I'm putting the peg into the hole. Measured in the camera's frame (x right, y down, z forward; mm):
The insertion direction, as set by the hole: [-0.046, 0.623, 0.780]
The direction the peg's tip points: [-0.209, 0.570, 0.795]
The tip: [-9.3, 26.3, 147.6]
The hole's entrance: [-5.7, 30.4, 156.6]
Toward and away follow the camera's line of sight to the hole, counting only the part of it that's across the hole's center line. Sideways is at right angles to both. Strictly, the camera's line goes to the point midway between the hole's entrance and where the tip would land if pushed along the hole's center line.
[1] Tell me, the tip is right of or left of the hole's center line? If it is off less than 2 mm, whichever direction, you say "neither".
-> Left
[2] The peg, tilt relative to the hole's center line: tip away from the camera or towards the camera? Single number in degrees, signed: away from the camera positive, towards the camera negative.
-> 3
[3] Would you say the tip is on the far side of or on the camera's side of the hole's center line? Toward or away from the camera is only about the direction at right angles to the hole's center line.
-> Camera's side
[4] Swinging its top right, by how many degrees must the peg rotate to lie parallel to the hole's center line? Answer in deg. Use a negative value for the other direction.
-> -9
